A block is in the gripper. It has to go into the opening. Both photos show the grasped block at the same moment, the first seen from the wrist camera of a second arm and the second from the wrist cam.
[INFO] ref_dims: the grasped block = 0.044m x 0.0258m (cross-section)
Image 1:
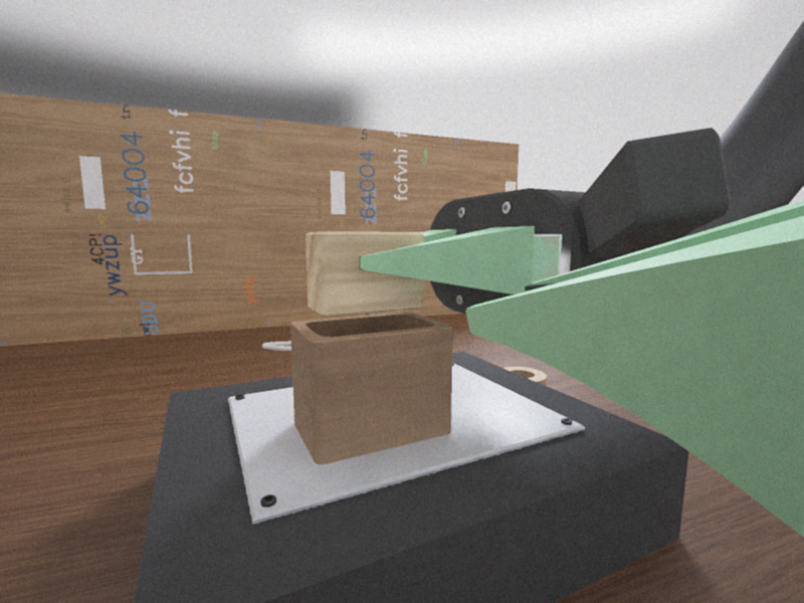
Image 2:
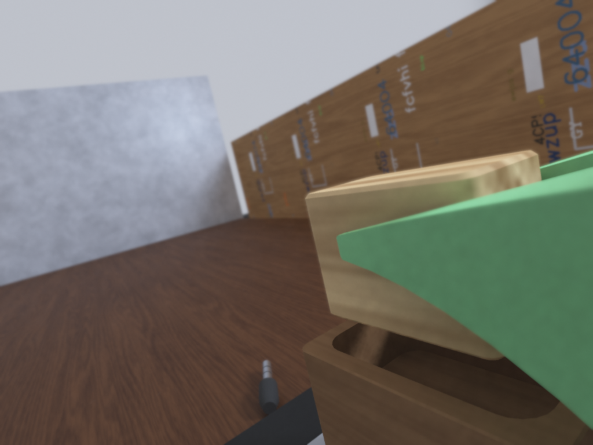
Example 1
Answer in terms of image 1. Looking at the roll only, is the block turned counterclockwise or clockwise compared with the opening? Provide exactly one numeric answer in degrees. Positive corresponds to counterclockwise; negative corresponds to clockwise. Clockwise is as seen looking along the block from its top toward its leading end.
0

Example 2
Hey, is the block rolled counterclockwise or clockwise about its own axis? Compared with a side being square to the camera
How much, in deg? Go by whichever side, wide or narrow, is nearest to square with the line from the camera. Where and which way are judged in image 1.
21 degrees counterclockwise

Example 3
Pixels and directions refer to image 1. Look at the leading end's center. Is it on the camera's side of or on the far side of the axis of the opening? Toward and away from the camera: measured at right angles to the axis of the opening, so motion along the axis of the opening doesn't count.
camera's side

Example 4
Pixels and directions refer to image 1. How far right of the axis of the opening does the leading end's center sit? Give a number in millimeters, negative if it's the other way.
-1.6

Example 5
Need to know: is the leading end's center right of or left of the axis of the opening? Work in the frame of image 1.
left
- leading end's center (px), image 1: [365, 308]
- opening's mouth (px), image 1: [369, 324]
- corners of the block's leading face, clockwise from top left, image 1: [309, 308], [398, 301], [423, 308], [324, 317]
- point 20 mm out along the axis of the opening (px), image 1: [369, 277]
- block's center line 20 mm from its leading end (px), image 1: [365, 260]
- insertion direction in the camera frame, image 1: [0.00, 0.99, 0.15]
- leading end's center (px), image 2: [430, 311]
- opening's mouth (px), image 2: [445, 340]
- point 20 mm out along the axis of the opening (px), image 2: [430, 256]
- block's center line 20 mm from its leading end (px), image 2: [414, 226]
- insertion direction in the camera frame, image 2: [0.22, 0.96, 0.14]
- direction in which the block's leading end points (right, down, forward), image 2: [0.22, 0.97, 0.13]
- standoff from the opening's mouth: 7.1 mm
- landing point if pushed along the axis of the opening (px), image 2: [435, 340]
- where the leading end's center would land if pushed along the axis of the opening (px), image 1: [366, 324]
